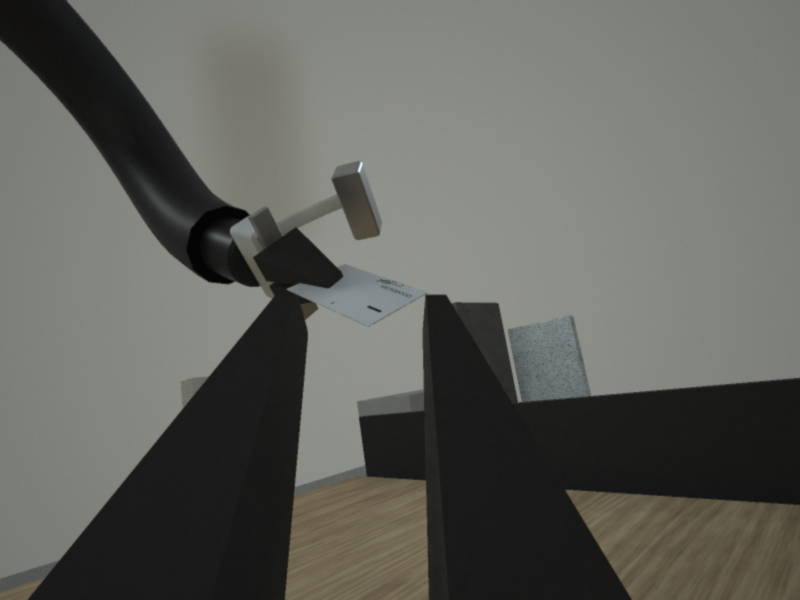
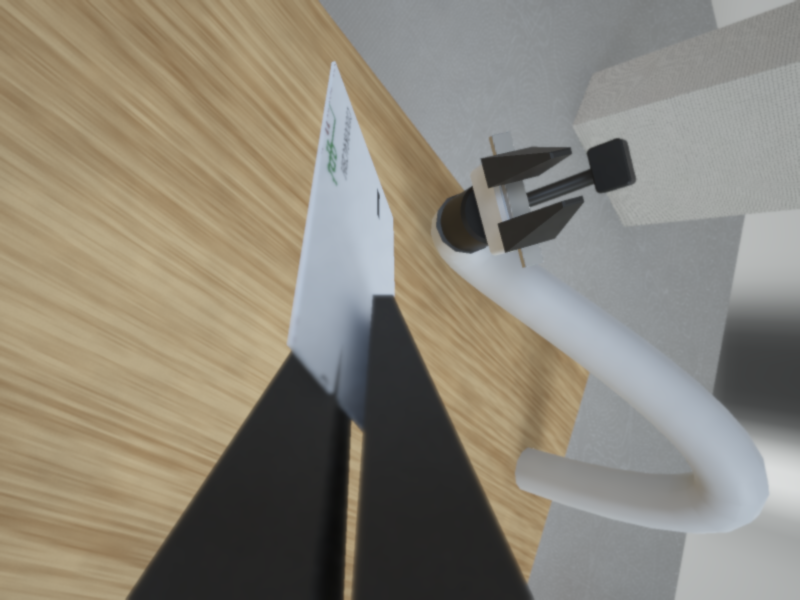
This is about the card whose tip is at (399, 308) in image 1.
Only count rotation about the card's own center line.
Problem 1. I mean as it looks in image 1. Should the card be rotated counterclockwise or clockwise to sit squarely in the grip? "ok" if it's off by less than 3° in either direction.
counterclockwise
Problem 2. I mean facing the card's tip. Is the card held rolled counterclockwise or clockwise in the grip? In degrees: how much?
clockwise, 15°
